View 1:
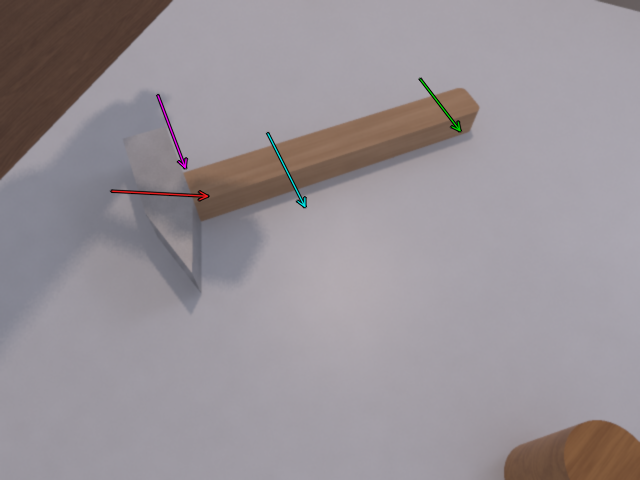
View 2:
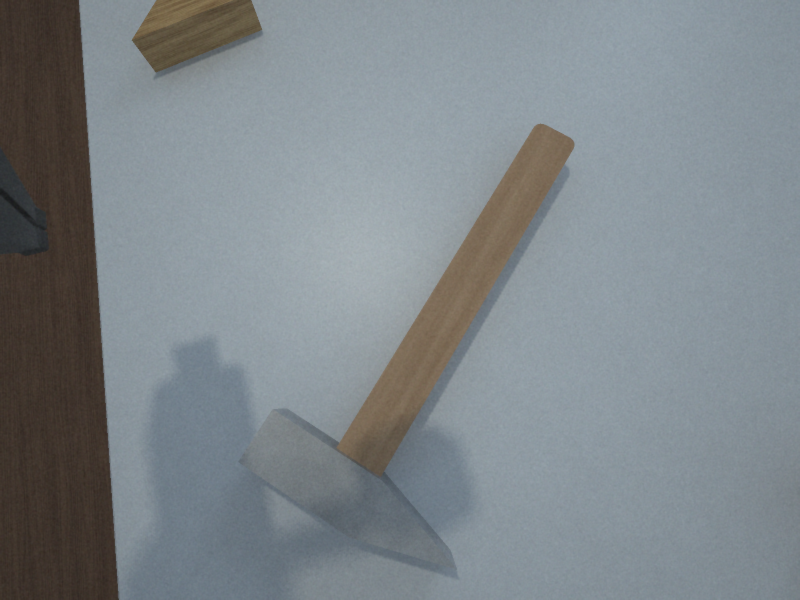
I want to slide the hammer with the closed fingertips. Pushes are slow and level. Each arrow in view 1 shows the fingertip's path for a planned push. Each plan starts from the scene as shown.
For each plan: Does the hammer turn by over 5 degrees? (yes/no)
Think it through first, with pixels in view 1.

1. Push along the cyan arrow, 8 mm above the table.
Center of mass: (188, 191)
Path: (267, 133) to (304, 206)
Looking along the push, its line passes 73 mm left of the center of mass.
Pushing on the left turns it clockwise.
Answer: yes

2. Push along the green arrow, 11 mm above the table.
Center of mass: (188, 191)
Path: (420, 79) to (459, 130)
Looking along the push, its line passes 213 mm left of the center of mass.
Pushing on the left turns it clockwise.
Answer: yes
